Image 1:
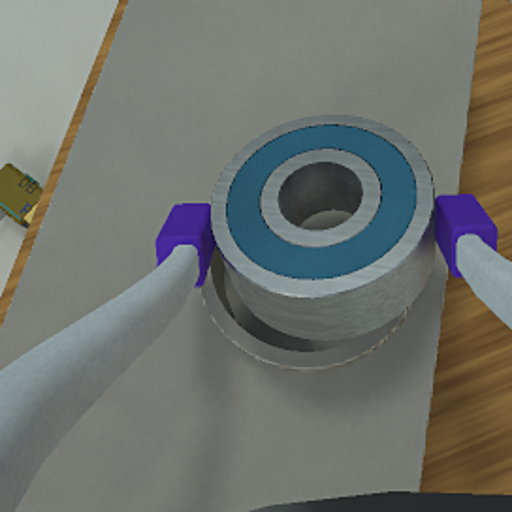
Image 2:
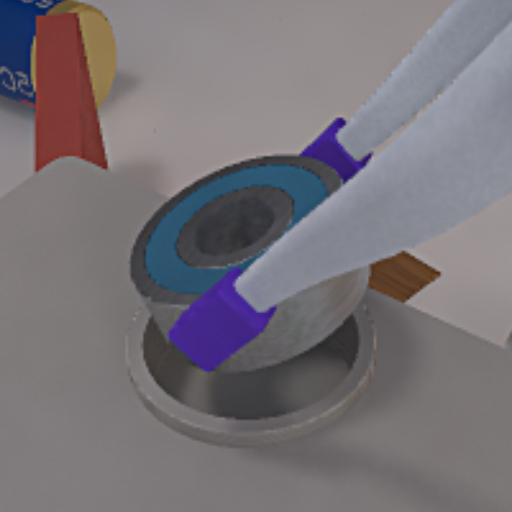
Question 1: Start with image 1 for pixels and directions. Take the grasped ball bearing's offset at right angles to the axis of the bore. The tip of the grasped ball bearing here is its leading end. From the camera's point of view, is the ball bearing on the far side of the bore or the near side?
The near side
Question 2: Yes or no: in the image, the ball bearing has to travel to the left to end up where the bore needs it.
Yes
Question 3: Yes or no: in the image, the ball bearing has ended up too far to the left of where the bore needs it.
No
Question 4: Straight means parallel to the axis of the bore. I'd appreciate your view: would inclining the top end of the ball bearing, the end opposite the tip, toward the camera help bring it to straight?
Yes
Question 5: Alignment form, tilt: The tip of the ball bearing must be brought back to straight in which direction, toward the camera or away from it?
The tip must be brought back 18° away from the camera.
